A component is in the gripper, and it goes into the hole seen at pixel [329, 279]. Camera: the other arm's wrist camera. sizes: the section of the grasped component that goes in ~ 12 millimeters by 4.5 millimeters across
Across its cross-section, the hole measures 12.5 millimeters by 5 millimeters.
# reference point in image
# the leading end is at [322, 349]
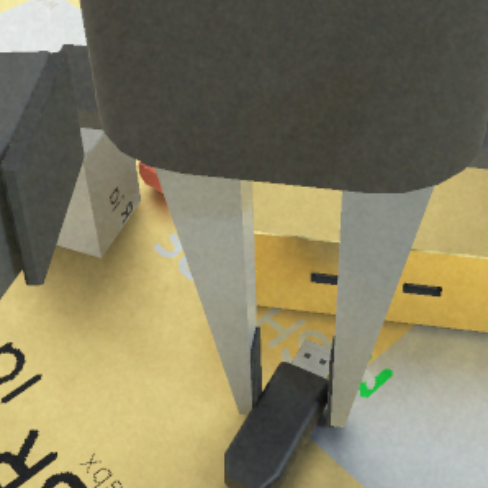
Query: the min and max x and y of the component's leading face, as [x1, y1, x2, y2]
[305, 338, 340, 360]
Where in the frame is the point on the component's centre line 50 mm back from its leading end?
[246, 481]
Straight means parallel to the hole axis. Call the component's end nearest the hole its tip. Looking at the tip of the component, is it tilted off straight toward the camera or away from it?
Toward
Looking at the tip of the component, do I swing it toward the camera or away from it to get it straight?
Away
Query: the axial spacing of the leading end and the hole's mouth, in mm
19.4 mm
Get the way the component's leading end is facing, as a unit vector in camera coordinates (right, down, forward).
[0.43, -0.59, 0.68]
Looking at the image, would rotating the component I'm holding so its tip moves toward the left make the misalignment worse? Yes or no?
No
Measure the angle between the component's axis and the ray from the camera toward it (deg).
58 degrees
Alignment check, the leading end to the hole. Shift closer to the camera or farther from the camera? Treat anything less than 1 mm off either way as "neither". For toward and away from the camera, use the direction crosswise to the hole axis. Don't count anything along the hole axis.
Closer
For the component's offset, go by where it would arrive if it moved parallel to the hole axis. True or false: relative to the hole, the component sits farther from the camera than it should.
True
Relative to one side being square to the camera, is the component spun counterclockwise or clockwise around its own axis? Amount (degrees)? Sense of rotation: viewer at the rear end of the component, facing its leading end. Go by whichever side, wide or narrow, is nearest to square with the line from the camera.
Counterclockwise, 16 degrees
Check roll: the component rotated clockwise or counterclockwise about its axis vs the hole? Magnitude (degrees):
0 degrees
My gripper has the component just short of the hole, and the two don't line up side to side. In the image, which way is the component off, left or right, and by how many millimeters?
Right, 1.5 mm
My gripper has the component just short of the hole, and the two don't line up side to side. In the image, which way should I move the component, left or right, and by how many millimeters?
Left, 1.5 mm
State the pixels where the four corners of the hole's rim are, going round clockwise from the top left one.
[310, 272], [348, 276], [348, 286], [309, 282]
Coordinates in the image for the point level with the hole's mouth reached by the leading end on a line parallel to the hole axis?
[330, 301]
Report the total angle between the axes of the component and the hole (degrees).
18 degrees
